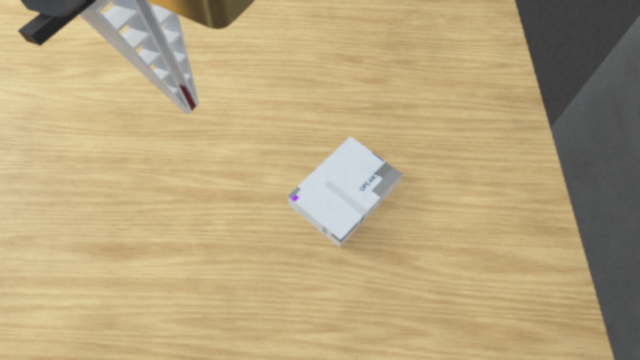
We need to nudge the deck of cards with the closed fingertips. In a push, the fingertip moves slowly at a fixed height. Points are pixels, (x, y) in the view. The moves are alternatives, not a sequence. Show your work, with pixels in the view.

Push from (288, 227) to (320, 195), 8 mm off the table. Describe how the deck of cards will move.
Center of mass: (345, 189)
Looking along the push, its line passes 13 mm left of the center of mass.
Pushing on the left turns it clockwise.
Answer: It slides, and turns clockwise by about 10° (seen from above).

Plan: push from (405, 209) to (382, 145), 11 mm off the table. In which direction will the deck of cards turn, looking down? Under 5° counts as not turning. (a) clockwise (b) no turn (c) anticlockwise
Center of mass: (345, 189)
Looking along the push, its line passes 46 mm right of the center of mass.
Pushing on the right turns it counterclockwise.
Answer: c

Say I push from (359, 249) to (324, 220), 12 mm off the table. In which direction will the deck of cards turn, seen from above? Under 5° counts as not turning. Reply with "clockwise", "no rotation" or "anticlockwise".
Center of mass: (345, 189)
Looking along the push, its line passes 37 mm left of the center of mass.
Pushing on the left turns it clockwise.
Answer: clockwise
